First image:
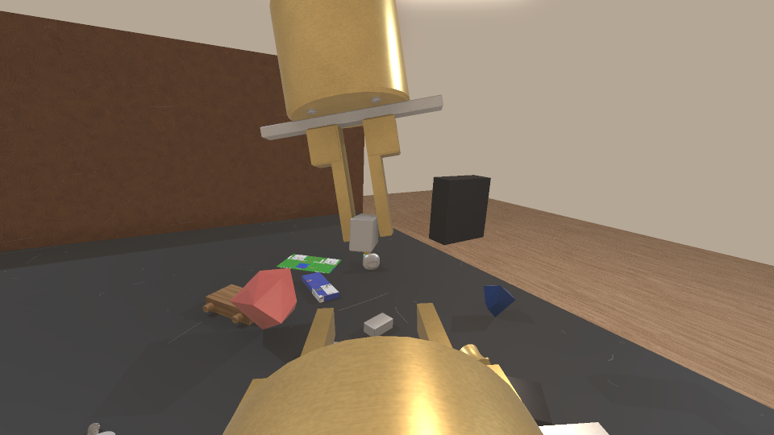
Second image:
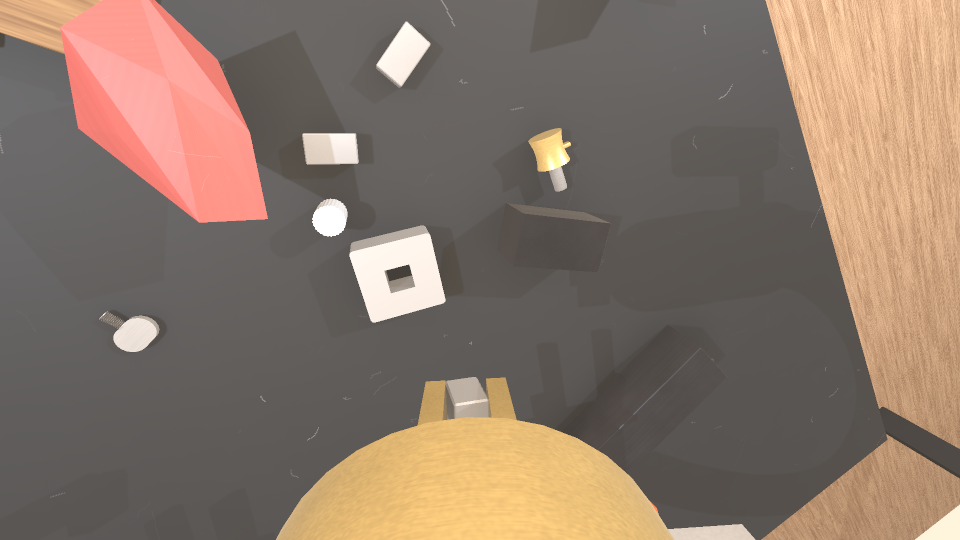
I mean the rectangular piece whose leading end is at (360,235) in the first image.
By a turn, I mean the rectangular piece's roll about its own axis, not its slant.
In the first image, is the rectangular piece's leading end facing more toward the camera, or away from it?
toward
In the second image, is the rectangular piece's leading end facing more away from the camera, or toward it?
away
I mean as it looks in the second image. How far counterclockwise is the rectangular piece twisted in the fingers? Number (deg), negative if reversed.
12
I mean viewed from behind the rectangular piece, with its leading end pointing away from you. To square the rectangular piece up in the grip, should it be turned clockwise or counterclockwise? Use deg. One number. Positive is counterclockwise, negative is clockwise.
-12
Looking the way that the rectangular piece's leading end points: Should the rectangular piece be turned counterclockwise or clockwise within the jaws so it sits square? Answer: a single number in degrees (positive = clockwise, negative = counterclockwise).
12
